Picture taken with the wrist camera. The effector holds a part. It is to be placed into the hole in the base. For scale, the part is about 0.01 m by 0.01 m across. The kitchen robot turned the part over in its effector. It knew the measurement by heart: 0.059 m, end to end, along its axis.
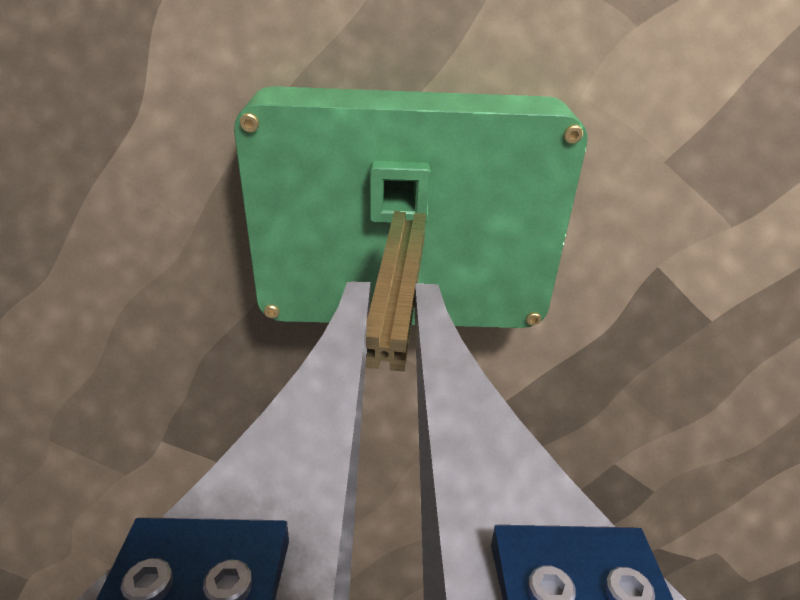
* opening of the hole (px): (399, 197)
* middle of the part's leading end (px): (409, 226)
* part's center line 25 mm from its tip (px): (400, 271)
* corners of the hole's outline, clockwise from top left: (383, 181), (416, 182), (414, 212), (382, 211)
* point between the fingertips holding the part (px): (392, 290)
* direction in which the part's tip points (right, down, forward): [0.11, -0.61, 0.78]
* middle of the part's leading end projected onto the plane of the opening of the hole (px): (409, 211)
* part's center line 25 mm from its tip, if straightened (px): (410, 267)

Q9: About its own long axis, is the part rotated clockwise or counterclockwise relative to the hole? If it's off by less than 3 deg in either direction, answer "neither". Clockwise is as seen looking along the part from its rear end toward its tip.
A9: neither

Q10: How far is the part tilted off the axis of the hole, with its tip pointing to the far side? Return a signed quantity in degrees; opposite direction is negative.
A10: -3

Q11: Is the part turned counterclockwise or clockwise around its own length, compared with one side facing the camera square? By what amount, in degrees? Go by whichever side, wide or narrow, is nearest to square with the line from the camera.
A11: 7 deg counterclockwise

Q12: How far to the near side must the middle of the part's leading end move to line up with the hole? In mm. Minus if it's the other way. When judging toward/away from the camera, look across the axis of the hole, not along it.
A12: 5.2

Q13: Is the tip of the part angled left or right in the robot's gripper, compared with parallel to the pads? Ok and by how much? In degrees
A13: 6 deg right

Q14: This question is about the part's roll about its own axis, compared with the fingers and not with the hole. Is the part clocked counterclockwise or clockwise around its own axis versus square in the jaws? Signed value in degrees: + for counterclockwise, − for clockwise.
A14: 0

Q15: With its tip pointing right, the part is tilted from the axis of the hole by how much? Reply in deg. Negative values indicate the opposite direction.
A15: 7
